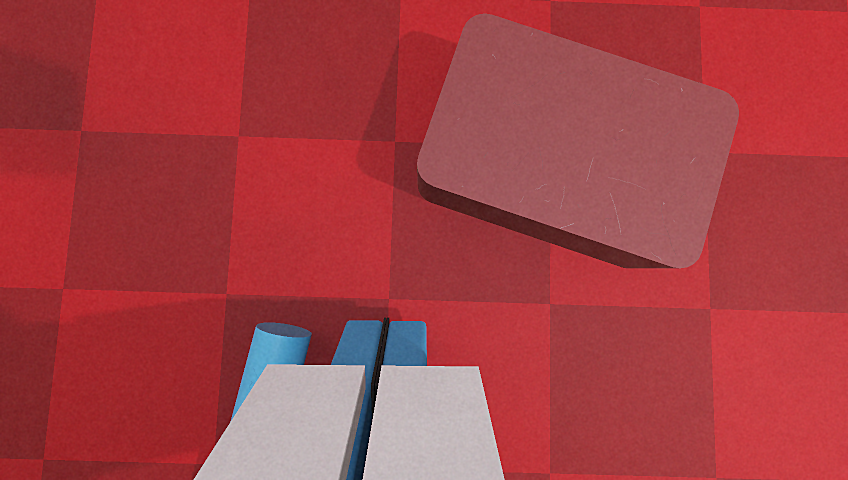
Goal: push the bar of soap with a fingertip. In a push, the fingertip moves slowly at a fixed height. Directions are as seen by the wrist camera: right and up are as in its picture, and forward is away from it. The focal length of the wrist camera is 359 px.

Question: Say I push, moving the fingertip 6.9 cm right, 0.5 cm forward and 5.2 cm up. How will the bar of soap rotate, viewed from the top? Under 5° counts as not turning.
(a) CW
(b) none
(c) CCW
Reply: c

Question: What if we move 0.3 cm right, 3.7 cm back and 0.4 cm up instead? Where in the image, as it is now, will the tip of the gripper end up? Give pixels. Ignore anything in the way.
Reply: [384, 377]
